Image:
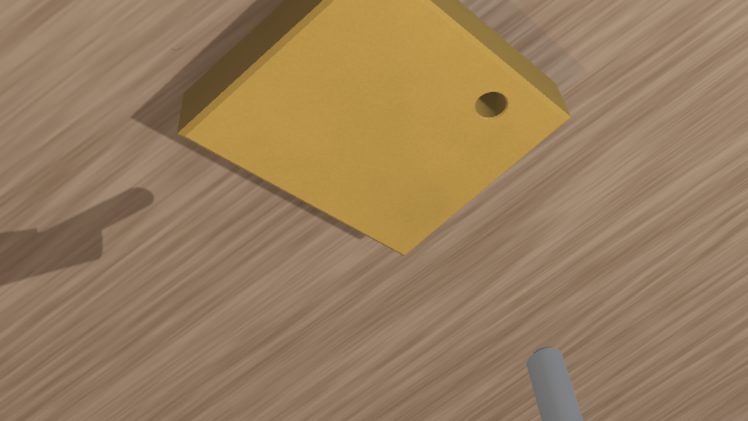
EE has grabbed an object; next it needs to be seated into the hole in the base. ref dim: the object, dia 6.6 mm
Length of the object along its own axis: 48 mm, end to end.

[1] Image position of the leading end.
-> [543, 355]
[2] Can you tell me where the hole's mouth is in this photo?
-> [491, 105]
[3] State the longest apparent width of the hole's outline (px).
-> 32
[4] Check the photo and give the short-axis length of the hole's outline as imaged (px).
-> 25
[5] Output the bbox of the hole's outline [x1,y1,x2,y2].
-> [475, 92, 506, 118]
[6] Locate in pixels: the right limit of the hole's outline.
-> [506, 101]
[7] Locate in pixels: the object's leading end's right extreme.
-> [554, 350]
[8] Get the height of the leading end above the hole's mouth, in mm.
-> 88.8
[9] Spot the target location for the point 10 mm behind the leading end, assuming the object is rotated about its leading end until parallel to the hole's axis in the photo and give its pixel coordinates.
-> [557, 403]
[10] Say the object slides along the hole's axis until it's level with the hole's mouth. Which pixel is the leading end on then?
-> [460, 77]
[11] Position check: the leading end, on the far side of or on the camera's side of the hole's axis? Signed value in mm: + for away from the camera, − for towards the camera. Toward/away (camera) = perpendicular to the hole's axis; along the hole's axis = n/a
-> -12.3
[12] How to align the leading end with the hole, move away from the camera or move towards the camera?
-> away
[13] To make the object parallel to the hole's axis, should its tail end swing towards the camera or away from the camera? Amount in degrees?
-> 0 degrees
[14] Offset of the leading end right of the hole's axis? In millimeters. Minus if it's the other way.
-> -5.6
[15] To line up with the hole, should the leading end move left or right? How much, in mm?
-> 5.6 mm right
